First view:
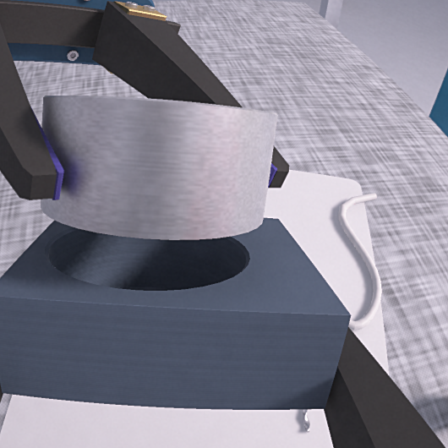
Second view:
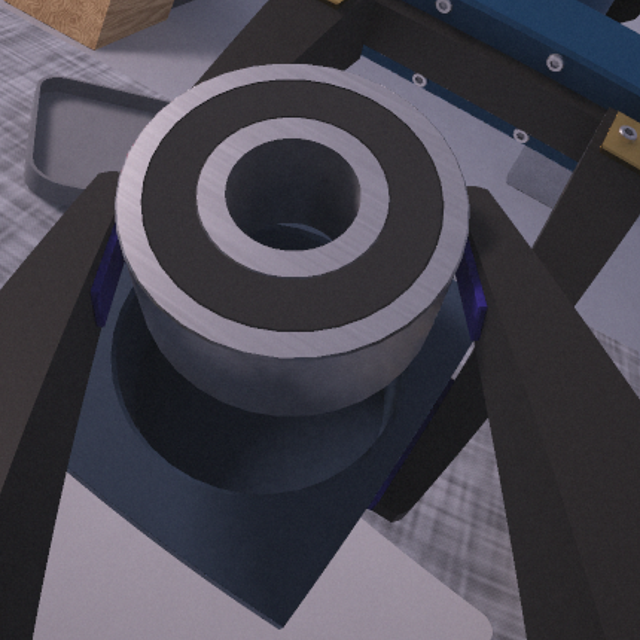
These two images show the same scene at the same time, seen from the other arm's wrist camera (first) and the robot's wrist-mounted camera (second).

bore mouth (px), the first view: x=147, y=246
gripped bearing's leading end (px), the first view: x=152, y=204
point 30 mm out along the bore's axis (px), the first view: x=154, y=118
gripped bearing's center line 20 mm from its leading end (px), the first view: x=160, y=108
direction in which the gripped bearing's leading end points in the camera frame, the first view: [-0.10, 0.92, 0.37]
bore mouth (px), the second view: x=260, y=350
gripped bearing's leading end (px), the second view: x=289, y=271
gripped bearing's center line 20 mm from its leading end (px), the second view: x=292, y=198
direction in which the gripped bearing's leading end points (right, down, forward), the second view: [-0.08, 0.59, 0.80]
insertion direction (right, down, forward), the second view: [-0.10, 0.59, 0.80]
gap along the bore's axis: 12.5 mm
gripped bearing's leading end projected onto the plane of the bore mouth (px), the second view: x=286, y=306
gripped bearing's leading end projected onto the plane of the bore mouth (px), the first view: x=149, y=260
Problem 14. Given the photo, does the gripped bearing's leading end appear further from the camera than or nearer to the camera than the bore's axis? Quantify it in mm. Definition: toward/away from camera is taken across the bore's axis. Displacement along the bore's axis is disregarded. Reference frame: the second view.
further, 8.2 mm
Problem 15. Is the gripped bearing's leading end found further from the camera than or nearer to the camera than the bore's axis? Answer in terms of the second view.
further
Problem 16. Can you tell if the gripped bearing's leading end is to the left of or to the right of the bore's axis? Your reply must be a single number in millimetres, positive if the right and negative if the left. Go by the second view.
3.9
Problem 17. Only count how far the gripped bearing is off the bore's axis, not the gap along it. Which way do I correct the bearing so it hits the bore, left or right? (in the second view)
left
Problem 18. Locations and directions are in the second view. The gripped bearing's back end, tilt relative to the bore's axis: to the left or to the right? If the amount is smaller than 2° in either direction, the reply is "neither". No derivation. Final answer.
neither
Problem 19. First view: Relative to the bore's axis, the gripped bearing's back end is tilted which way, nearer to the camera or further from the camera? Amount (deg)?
further, 1°
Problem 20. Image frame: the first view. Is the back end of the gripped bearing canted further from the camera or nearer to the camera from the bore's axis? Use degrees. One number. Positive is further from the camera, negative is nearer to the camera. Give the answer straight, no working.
1
